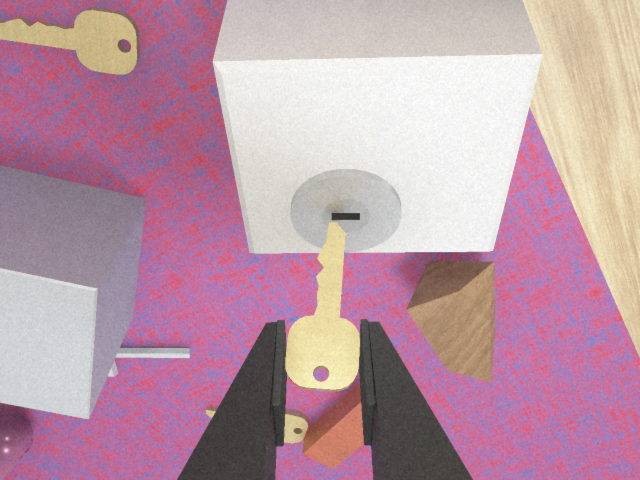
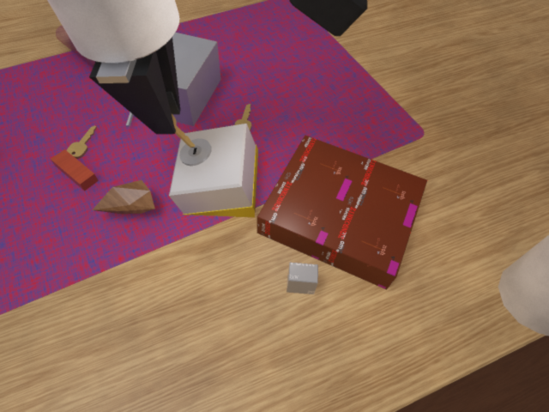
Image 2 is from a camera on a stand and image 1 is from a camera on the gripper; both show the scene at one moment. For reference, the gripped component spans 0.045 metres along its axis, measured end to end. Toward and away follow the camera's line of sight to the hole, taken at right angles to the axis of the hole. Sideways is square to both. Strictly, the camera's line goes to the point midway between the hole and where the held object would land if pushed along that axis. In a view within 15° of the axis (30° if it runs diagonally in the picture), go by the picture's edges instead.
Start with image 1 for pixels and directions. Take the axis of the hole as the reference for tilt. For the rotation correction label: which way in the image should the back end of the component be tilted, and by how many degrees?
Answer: Right, 4°
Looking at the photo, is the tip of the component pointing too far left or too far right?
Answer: It's pointing too far right.
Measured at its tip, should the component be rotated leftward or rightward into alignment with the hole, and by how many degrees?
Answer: Leftward, 4°
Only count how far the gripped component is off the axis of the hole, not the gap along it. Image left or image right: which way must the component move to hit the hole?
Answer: Image right
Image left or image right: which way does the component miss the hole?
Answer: Image left
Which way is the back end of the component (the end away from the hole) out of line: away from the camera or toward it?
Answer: Away from the camera
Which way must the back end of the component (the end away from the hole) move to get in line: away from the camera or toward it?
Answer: Toward it
